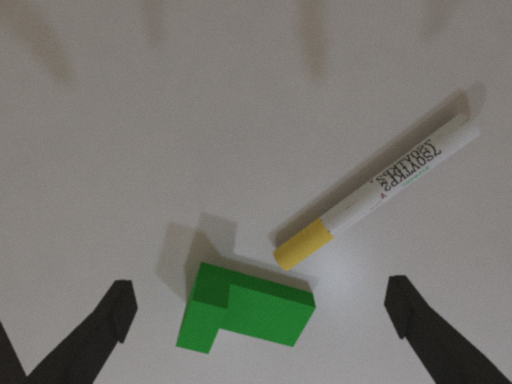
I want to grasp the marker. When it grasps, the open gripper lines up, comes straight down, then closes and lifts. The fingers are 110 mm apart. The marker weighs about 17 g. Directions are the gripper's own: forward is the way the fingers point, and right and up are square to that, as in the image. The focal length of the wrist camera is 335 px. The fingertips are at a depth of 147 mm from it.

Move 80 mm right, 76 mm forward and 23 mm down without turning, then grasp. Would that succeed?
No.

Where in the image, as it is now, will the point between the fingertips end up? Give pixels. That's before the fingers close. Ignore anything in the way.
[379, 236]
